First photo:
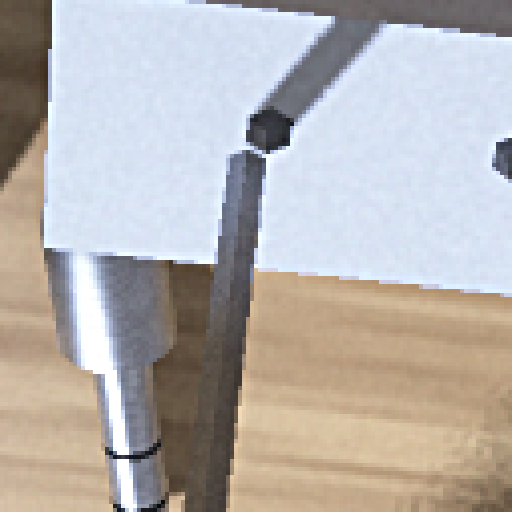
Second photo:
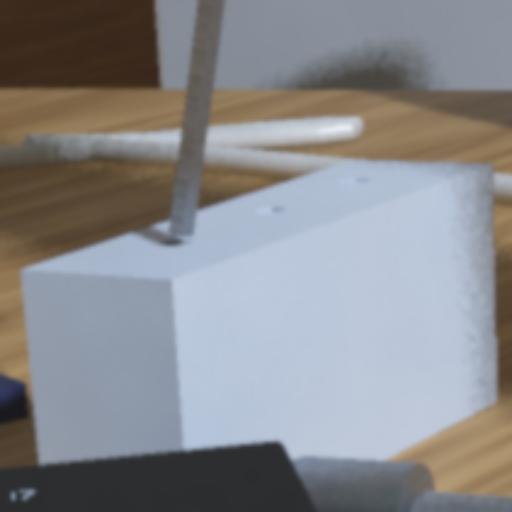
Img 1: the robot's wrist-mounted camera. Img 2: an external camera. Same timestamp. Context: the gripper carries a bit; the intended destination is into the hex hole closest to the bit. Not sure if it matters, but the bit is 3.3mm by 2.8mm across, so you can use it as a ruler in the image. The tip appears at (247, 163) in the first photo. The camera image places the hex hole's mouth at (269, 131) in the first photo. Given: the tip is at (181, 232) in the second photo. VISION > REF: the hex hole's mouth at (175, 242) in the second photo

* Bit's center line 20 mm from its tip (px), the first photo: (222, 366)
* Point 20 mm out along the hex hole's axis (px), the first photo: (273, 272)
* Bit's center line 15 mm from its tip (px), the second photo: (197, 106)
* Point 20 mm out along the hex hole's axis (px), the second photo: (163, 66)
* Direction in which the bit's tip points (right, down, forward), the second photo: [-0.07, 0.82, 0.57]
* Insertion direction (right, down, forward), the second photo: [0.10, 0.93, 0.36]
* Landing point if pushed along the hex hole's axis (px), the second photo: (182, 246)
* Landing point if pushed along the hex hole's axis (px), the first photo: (247, 153)
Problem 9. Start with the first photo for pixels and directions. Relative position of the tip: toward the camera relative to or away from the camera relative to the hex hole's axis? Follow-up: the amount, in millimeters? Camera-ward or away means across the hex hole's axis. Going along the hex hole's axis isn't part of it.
Away, 1.8 mm
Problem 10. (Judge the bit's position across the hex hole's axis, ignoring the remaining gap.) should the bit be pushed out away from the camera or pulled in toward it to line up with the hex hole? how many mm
pulled in toward the camera, 1.8 mm
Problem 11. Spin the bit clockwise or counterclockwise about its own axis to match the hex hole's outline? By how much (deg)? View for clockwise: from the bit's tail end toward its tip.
Clockwise, 6 deg
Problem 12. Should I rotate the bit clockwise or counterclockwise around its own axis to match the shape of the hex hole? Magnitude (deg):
Clockwise, 6 deg
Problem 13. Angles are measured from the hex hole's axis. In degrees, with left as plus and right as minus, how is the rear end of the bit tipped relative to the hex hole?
+6°
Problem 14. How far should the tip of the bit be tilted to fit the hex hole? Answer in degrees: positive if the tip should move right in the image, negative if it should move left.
-6°
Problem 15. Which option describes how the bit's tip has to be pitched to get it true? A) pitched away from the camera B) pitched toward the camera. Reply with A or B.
A
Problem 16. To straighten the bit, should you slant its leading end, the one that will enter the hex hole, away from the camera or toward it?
away
